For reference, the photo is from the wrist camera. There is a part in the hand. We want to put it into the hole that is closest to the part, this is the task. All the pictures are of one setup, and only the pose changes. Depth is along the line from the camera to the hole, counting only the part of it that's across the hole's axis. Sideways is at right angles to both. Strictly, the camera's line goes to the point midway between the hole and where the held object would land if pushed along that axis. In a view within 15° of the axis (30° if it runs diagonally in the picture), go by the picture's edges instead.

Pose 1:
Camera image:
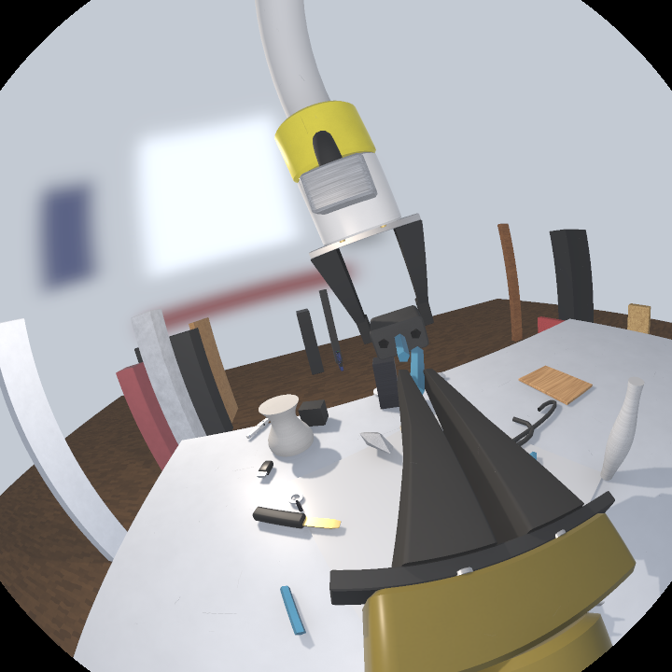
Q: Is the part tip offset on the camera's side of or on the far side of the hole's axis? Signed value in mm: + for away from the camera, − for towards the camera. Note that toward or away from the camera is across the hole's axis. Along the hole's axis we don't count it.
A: 1
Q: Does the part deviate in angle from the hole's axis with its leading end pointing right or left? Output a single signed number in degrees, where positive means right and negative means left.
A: 8
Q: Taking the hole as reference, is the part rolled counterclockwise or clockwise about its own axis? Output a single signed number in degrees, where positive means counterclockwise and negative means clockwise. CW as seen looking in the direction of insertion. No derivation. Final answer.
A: 2
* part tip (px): (417, 351)
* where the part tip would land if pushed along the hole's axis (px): (412, 336)
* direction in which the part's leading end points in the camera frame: [0.27, -0.43, 0.86]

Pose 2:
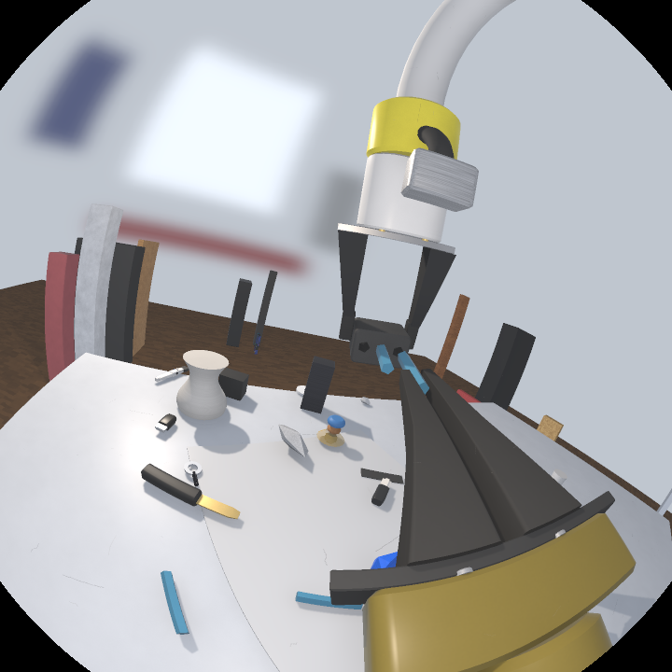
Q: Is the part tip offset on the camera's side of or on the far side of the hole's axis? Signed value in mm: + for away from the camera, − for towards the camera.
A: -4
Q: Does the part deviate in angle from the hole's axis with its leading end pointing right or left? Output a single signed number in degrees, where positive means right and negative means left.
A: -2
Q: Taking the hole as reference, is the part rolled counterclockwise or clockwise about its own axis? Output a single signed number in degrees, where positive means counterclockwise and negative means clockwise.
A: 16
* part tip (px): (403, 356)
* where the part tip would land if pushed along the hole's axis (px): (398, 347)
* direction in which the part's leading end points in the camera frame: [0.01, -0.31, 0.95]

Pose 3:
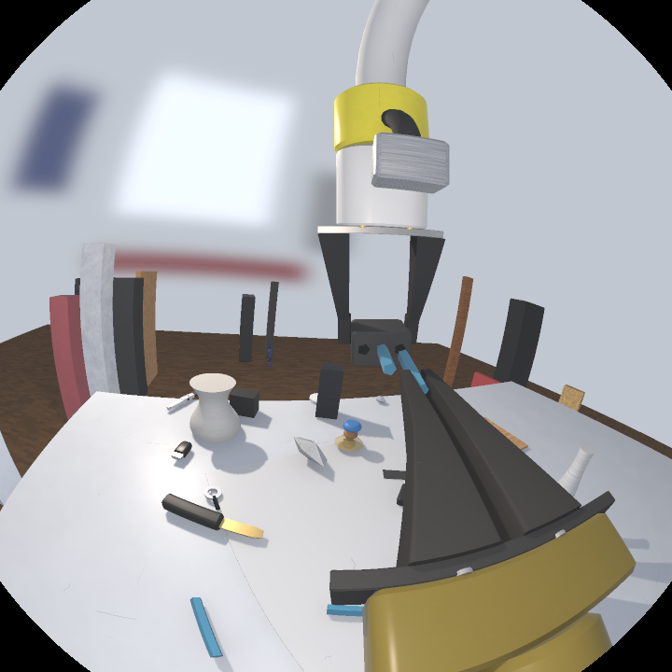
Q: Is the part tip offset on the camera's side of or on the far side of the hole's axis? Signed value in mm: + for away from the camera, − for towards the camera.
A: 0
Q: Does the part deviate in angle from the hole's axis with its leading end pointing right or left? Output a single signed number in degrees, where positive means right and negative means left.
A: 0
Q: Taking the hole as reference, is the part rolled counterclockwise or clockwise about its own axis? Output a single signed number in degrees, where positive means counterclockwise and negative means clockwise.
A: 0
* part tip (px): (403, 355)
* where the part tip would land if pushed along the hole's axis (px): (400, 349)
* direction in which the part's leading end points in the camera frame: [0.01, -0.35, 0.94]

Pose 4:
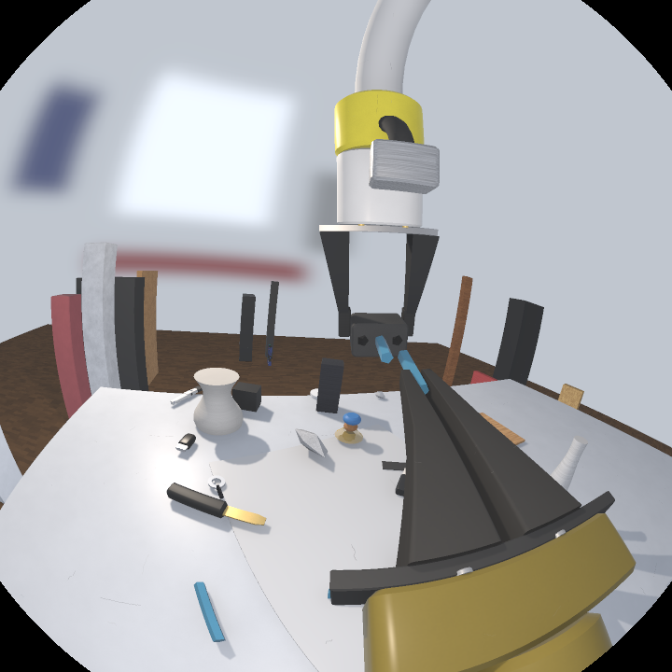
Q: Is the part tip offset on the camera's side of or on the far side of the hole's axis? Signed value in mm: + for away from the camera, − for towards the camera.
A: 2
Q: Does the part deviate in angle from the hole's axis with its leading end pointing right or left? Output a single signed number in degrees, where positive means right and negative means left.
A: 0
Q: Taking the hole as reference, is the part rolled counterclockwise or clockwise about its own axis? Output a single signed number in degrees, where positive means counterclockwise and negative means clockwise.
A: -9
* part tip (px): (403, 355)
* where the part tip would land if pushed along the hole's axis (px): (396, 342)
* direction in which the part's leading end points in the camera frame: [0.01, -0.35, 0.94]

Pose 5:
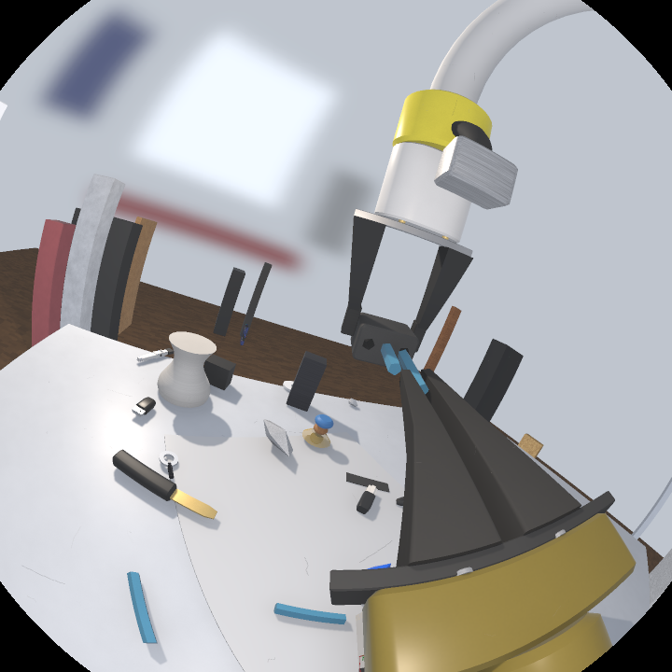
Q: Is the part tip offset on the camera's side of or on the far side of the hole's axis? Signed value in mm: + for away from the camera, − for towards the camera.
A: -1
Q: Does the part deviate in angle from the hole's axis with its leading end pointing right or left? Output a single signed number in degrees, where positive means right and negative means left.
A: 0
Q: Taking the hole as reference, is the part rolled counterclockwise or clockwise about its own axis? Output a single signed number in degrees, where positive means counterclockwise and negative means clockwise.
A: 15
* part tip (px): (403, 355)
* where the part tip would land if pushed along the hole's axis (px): (401, 352)
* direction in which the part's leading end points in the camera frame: [0.01, -0.35, 0.94]

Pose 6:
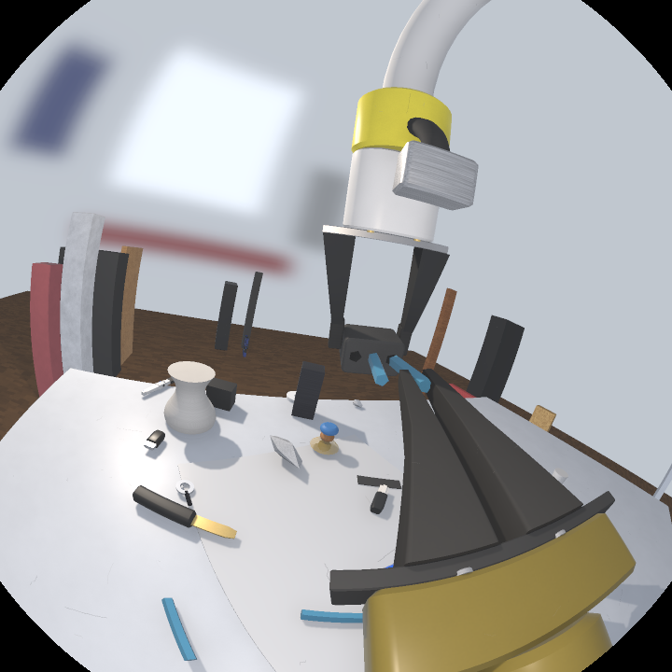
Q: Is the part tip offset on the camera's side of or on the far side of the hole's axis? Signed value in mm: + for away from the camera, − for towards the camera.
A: -2
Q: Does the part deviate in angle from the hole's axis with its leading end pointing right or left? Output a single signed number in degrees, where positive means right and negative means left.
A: -11
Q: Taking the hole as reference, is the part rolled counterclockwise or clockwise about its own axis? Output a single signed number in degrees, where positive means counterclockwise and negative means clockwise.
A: 7
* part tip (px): (394, 361)
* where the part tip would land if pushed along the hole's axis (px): (391, 356)
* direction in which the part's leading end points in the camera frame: [-0.17, -0.20, 0.97]

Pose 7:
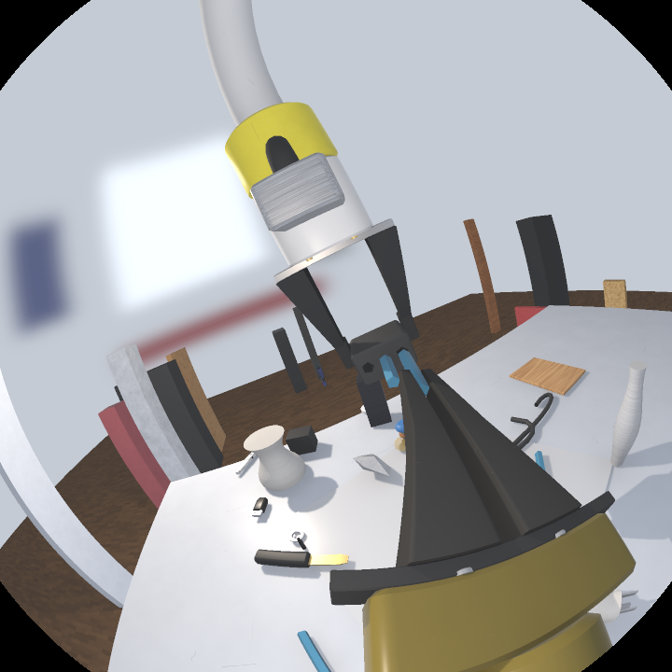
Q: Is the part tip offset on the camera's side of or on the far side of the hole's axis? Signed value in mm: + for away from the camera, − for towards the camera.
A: 0
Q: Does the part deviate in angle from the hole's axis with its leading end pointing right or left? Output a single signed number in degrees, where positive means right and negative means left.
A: 0
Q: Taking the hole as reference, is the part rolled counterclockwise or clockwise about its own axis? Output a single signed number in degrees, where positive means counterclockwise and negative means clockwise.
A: 0
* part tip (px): (403, 354)
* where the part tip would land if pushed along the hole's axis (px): (402, 352)
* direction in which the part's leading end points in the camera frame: [0.01, -0.35, 0.94]

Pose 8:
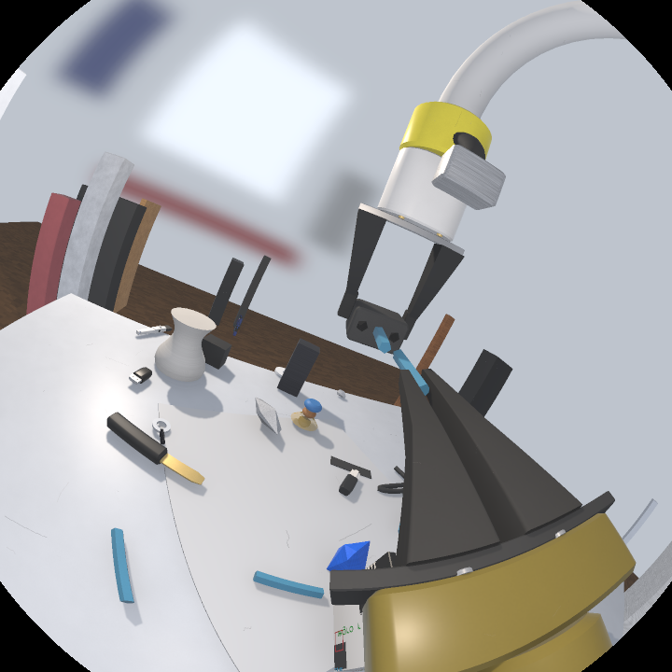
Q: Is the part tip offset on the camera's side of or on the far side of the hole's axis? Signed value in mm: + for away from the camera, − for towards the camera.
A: 3
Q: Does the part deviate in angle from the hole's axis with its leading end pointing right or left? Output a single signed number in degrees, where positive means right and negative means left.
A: -5
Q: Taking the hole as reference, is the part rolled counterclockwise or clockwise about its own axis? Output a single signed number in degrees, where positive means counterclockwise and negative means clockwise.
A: 20
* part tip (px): (398, 354)
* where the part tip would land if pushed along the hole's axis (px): (391, 341)
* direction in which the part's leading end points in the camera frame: [-0.09, -0.36, 0.93]
